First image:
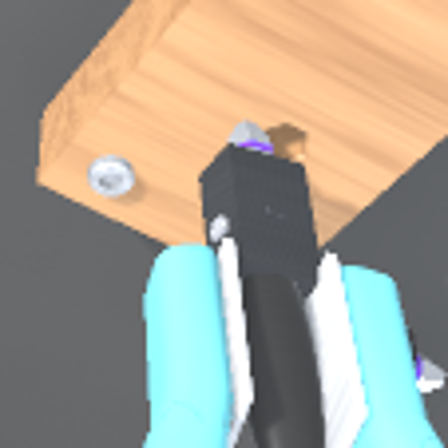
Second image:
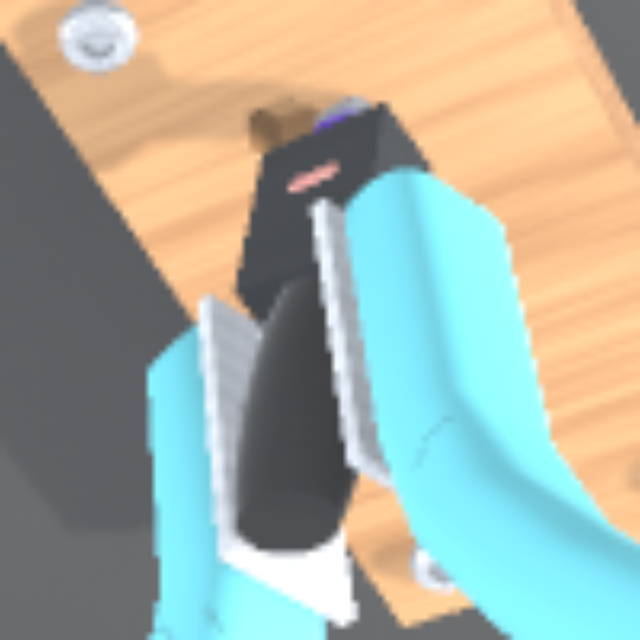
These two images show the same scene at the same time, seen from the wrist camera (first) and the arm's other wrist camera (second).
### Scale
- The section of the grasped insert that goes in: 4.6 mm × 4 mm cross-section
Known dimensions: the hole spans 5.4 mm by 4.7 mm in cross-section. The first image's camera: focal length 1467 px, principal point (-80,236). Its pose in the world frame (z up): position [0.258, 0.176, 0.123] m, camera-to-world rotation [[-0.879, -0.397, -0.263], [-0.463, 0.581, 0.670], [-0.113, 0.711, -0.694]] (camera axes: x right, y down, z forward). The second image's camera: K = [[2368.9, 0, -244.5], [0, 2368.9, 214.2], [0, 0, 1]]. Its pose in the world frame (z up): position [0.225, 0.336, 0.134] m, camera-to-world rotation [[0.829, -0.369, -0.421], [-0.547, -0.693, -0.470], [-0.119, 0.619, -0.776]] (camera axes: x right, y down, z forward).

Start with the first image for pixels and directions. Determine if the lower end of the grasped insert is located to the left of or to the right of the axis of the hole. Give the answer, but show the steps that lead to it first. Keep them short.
Tip at (245,127), hole at (282,144)
Gap along the axis ≈ 0.3 mm
Pushed straight in, it lands at (245,125)
Its miss has a component of 35.4 px to the left
Scale that way ≈ 10.43 px/mm
Offset = 35.4 / 10.43 = 3.4 mm
Final answer: left
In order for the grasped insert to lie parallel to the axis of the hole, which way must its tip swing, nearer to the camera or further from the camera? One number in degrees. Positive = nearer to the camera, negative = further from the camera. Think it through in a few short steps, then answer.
Tip at (245,127)
30 mm back along its center line: (282,393)
If it were straight, that would be at (260,363)
The difference has a component of 34.9 px further from the camera
At about 7.49 px/mm, that's 34.9 / 7.49 = 4.7 mm
Its tail end leans asin(4.7 / 30) = 9° that way, so its tip points nearer to the camera
Final answer: -9
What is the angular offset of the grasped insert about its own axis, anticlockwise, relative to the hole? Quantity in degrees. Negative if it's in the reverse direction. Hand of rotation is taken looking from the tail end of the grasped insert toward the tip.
6
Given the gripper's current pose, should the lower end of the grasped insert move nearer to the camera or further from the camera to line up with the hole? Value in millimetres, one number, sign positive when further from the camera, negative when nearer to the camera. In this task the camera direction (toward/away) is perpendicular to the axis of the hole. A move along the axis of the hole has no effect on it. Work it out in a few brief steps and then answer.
The first image: tip at (245,127), hole at (282,144)
The second image: tip at (354,109), hole at (287,133)
Let g be the gap along the axis, d the offset away from the first image's camera, and s the offset to the right in the first image
s ≈ -3.4 mm
In the first image it looks -2.0 mm out along the axis: 0.67 g + 0.74 d + 0.01 s = -2.0
In the second image it looks -1.1 mm out along the axis: 0.59 g - 0.38 d + 0.71 s = -1.1
Solving: g = 0.3 mm, d = -3.0 mm
Final answer: 3.0
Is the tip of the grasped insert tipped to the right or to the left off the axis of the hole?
left
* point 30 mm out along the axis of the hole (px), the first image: (303,380)
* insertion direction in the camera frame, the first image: [0.11, -0.71, 0.69]
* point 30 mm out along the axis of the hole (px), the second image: (318,467)
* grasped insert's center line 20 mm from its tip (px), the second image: (322,314)
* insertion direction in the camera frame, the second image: [0.12, -0.62, 0.78]
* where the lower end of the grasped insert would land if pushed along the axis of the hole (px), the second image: (354,106)
